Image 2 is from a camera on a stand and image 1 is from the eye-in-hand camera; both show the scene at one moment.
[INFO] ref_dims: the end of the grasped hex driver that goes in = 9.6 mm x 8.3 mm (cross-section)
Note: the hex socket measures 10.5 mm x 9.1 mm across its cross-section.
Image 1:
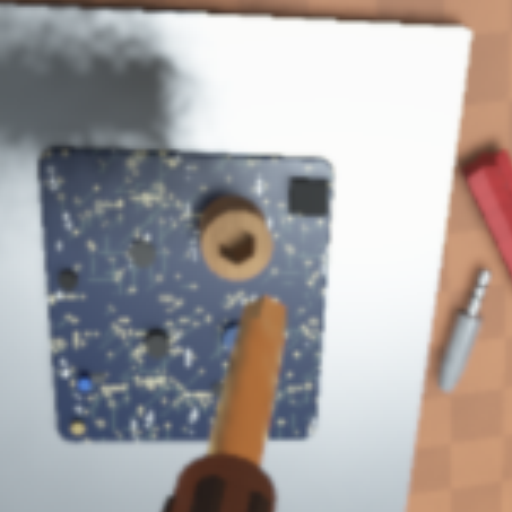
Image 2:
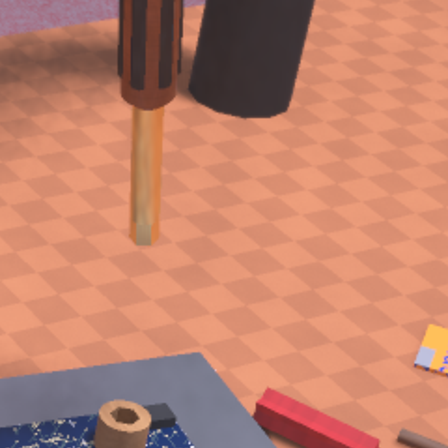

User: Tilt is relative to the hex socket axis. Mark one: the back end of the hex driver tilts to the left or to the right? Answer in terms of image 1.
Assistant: left
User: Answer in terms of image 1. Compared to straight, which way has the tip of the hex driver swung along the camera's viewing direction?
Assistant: Toward the camera
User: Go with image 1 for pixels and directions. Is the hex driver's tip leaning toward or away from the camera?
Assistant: It's leaning toward the camera.
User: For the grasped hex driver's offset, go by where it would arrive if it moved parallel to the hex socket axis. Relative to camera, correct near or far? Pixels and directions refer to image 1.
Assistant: Far
